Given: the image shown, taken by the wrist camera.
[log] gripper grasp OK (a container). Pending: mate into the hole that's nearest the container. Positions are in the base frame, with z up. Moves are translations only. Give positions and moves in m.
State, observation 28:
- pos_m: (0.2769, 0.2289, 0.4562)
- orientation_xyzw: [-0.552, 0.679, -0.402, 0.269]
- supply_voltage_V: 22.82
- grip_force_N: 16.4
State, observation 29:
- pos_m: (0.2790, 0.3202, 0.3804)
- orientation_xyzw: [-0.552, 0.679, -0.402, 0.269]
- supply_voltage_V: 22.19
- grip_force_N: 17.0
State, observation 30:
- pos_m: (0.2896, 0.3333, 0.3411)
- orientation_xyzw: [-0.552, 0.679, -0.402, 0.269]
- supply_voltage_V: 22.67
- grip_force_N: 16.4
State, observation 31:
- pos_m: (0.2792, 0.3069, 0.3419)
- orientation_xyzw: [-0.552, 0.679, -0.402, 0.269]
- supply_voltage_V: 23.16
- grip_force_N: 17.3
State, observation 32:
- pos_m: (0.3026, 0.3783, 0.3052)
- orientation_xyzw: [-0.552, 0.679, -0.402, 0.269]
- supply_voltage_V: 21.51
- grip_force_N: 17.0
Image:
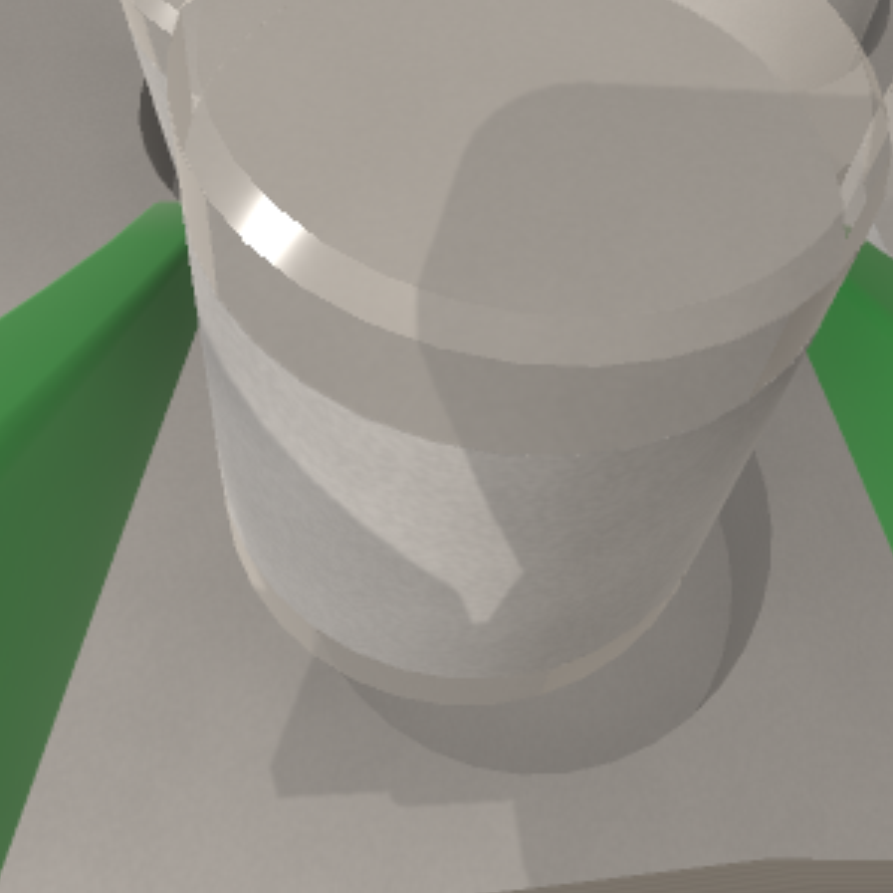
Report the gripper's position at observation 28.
(0.2769, 0.2289, 0.4562)
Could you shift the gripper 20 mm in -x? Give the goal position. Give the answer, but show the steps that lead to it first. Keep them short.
Now at (0.3026, 0.3783, 0.3052)
Move by (-0.0200, 0.0000, 0.0000)
x: 0.3026 - 0.0200 = 0.2826
y: 0.3783 + 0.0000 = 0.3783
z: 0.3052 + 0.0000 = 0.3052
=> (0.2826, 0.3783, 0.3052)
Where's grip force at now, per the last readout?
17.0 N
